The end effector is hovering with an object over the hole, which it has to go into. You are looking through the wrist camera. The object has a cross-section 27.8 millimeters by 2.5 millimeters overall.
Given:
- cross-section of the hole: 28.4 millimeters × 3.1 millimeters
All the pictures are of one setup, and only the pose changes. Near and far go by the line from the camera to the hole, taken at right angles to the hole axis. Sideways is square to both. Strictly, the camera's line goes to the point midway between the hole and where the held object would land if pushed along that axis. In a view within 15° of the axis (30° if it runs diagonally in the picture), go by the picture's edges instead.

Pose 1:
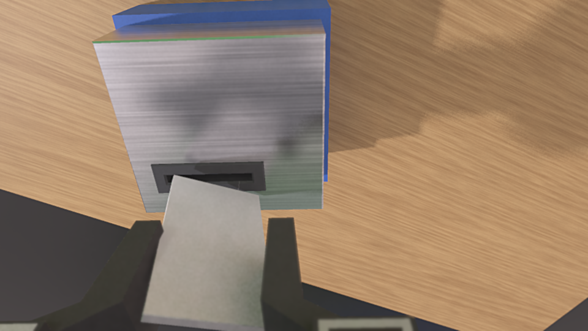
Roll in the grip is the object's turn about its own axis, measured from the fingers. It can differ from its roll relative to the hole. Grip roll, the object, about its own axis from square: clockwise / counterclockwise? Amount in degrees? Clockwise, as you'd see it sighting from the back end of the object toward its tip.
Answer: 25° clockwise
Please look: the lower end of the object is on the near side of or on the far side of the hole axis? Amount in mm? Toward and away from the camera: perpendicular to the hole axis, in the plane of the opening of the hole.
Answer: 0 mm

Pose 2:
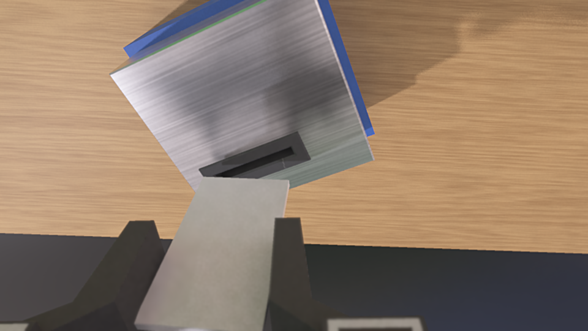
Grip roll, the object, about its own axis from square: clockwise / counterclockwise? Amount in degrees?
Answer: 0°
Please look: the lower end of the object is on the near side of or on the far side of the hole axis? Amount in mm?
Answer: 2 mm to the far side

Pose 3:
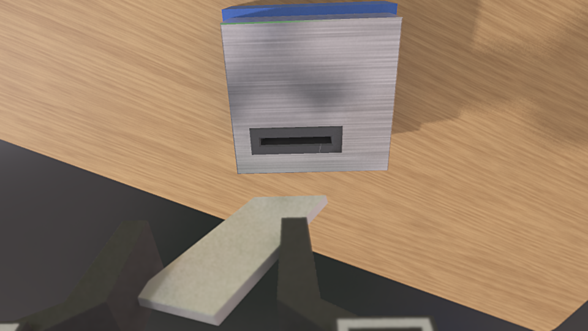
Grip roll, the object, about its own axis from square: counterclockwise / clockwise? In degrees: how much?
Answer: 16° counterclockwise
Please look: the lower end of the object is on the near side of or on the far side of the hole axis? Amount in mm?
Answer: 6 mm to the far side

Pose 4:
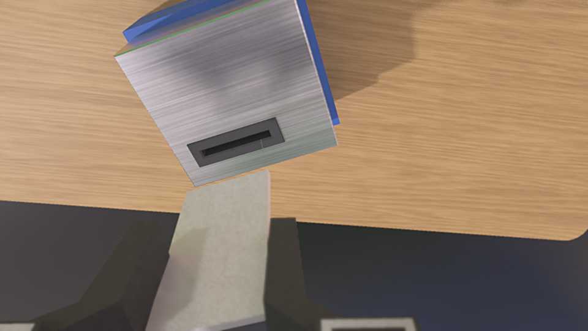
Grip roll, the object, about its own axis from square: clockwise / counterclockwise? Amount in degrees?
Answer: 15° counterclockwise
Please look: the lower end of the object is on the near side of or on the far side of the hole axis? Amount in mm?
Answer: 2 mm to the near side

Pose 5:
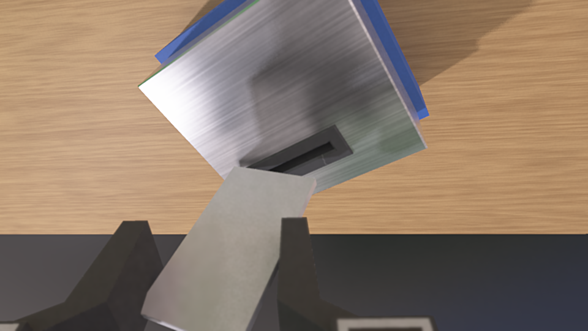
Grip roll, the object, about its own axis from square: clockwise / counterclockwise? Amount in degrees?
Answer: 9° counterclockwise
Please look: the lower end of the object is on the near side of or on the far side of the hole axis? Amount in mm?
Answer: 2 mm to the far side

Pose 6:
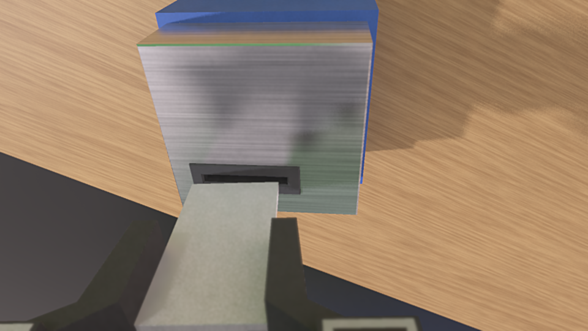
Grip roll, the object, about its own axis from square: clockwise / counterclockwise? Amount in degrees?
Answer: 0°

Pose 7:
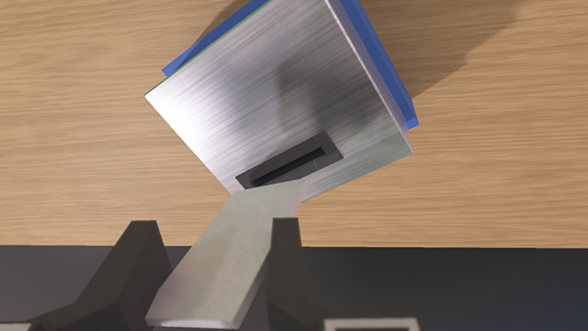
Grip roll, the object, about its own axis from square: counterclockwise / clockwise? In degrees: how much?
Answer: 22° counterclockwise
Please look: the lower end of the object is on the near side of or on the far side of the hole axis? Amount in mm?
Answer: 4 mm to the far side

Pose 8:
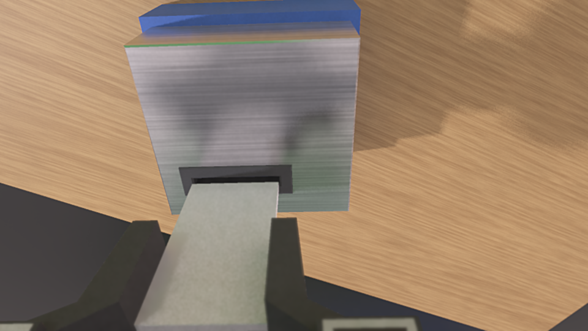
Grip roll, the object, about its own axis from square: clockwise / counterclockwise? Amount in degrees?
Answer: 0°
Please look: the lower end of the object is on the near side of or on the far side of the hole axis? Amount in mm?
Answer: 0 mm
